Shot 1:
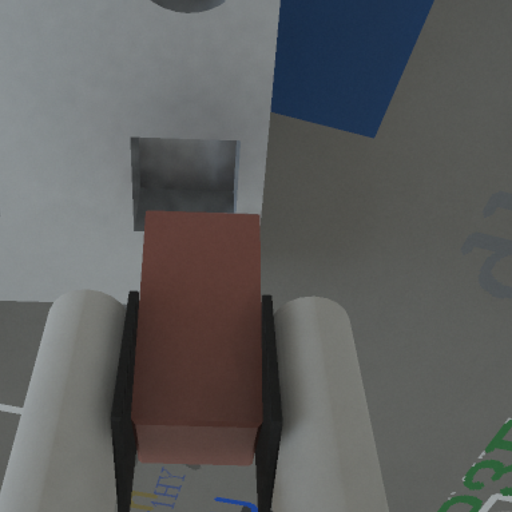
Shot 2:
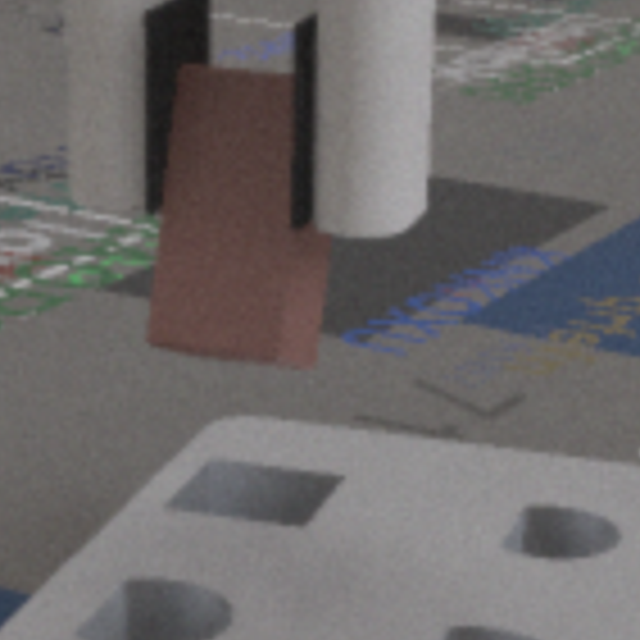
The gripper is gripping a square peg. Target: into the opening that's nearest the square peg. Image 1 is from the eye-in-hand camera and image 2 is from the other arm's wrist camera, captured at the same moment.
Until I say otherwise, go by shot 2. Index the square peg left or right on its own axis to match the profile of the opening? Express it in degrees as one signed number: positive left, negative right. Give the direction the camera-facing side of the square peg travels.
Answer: 0
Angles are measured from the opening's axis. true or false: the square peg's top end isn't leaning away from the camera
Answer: false
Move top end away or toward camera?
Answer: toward
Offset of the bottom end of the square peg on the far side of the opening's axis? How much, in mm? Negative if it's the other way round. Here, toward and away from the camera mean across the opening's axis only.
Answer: 1.0
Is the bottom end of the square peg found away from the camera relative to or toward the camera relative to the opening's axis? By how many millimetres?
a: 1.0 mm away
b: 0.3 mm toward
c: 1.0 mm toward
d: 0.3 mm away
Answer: a
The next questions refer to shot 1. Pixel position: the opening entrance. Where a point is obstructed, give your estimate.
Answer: (184, 188)
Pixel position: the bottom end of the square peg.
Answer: (202, 242)
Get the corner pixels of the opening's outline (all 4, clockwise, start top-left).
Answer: (130, 137), (240, 140), (234, 234), (133, 231)
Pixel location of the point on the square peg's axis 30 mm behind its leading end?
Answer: (197, 397)
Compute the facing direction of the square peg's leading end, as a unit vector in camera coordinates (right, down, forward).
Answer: [0.02, -0.89, 0.45]
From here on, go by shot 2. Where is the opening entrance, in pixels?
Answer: (256, 491)
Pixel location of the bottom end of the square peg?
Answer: (231, 359)
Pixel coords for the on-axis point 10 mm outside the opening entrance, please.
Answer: (256, 425)
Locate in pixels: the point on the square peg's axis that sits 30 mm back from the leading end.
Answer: (259, 142)
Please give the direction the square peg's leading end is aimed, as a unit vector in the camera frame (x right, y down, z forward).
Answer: [-0.13, 0.99, 0.07]
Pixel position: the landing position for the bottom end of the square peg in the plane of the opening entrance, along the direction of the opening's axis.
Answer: (231, 488)
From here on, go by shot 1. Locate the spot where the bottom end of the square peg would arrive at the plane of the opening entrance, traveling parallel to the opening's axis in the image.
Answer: (203, 187)
